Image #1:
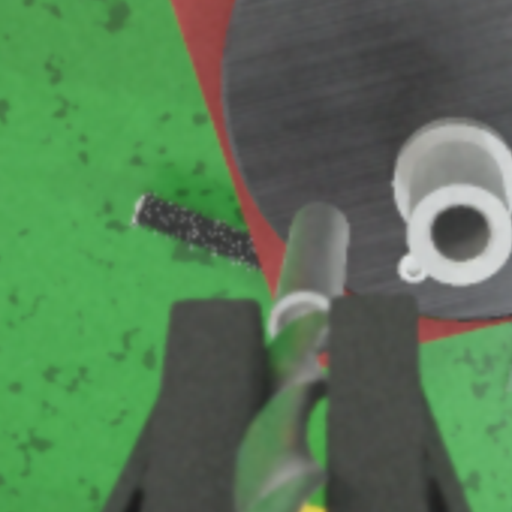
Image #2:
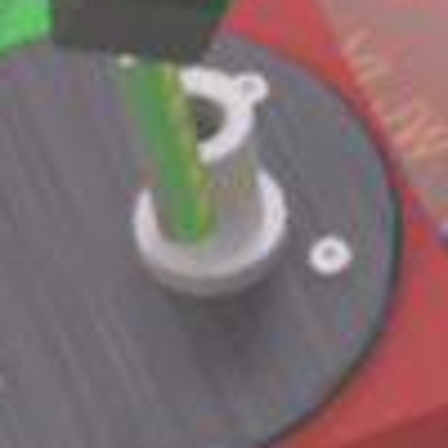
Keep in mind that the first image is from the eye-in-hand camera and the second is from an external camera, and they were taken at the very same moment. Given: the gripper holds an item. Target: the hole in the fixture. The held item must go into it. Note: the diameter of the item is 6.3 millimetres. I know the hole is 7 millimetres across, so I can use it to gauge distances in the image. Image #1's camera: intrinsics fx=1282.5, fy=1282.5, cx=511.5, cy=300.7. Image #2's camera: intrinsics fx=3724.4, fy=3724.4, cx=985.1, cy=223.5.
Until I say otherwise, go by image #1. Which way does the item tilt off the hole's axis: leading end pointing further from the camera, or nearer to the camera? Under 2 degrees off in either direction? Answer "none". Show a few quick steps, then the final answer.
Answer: Leading end at (320, 227)
50 mm back along its center line: (291, 411)
If it were straight, that would be at (271, 446)
The difference has a component of 35.5 px nearer to the camera
At about 11.67 px/mm, that's 35.5 / 11.67 = 3.0 mm
Its rear end leans asin(3.0 / 50) = 3° that way, so its leading end points further from the camera
=> Further
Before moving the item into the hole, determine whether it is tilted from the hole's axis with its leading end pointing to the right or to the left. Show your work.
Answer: Leading end at (320, 227)
50 mm back along its center line: (291, 411)
If it were straight, that would be at (271, 446)
The difference has a component of 19.2 px to the right
At about 13.37 px/mm, that's 19.2 / 13.37 = 1.4 mm
Its rear end leans asin(1.4 / 50) = 2° that way, so its leading end points to the left
=> Left
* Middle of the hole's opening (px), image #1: (460, 235)
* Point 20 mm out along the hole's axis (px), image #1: (465, 302)
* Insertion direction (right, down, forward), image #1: [-0.06, -0.38, 0.92]
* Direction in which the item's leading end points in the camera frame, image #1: [-0.10, -0.33, 0.94]
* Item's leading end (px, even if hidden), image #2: (188, 224)
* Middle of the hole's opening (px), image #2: (193, 115)
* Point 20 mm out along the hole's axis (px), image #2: (174, 0)
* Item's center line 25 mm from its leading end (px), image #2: (147, 76)
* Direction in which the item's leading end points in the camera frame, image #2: [-0.01, 0.58, 0.81]
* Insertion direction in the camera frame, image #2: [-0.08, 0.56, 0.82]
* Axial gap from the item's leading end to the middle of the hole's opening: 2.6 mm
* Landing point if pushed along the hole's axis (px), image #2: (191, 239)
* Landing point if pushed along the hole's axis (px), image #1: (321, 220)
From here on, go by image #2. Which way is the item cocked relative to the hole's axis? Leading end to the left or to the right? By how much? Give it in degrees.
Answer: Right, 3 degrees
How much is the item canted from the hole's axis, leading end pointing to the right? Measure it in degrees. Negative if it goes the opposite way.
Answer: 3
